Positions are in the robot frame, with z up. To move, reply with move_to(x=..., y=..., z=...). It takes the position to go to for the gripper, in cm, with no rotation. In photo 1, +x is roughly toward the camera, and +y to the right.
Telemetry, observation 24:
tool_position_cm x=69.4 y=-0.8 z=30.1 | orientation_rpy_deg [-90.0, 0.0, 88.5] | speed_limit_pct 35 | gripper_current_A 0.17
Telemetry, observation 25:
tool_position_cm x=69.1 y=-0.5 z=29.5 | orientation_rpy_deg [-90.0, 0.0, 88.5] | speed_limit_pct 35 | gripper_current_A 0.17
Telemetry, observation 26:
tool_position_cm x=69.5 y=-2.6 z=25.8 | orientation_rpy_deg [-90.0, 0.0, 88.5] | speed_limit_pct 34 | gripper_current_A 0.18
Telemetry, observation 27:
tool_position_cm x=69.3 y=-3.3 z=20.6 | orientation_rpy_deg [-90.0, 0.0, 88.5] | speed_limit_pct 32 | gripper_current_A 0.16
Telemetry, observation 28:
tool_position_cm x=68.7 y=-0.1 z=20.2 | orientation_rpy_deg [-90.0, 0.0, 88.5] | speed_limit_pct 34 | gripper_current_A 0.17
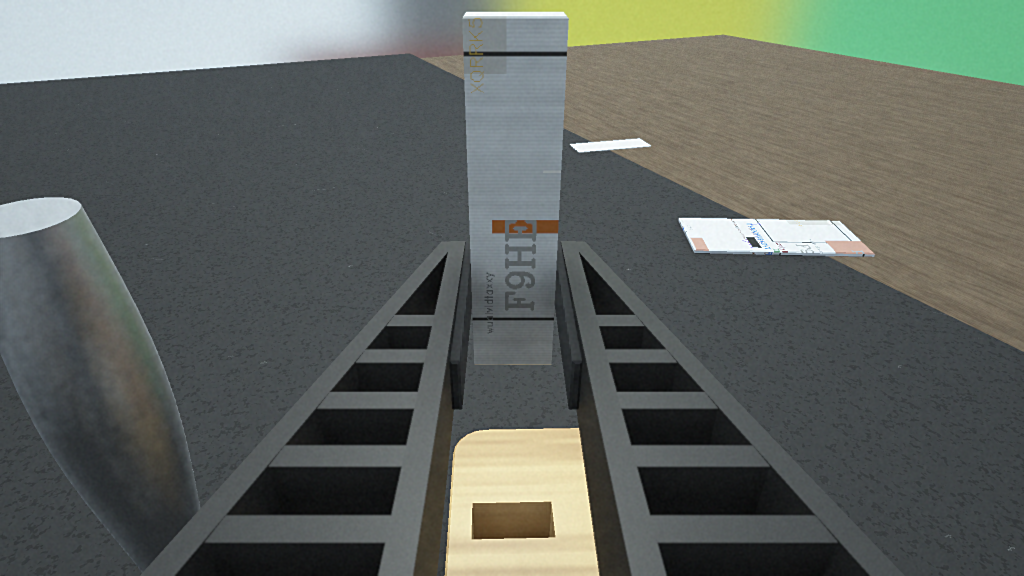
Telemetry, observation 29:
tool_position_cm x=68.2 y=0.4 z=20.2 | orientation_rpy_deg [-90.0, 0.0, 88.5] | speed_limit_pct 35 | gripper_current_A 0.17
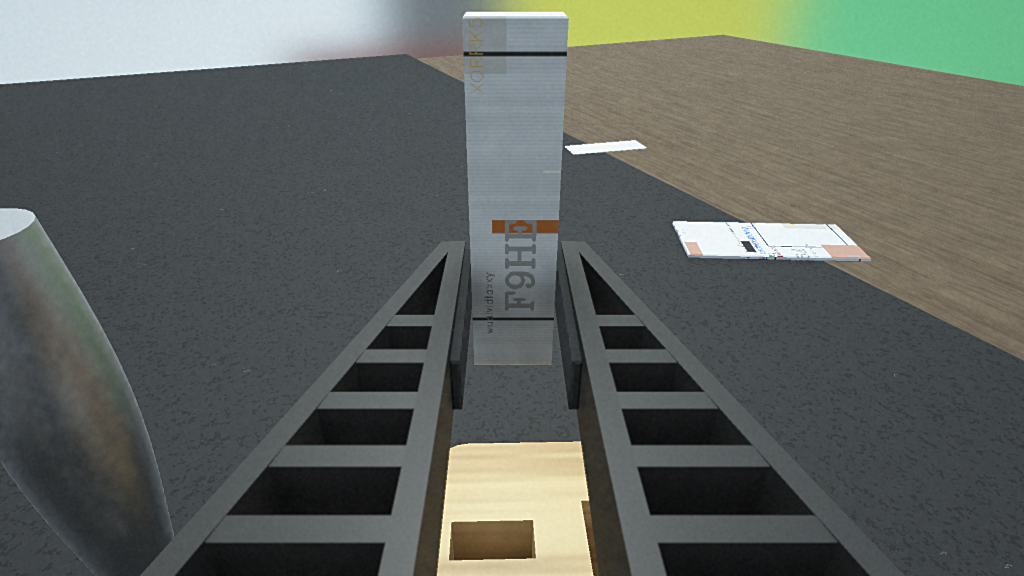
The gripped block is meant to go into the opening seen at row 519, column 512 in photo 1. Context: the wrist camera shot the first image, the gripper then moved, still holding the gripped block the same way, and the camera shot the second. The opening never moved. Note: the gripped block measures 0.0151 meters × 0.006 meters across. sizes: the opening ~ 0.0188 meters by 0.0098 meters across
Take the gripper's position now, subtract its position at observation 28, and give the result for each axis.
x=-0.5 y=0.5 z=0.0
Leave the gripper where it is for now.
move_to(x=68.2, y=0.4, z=20.2)
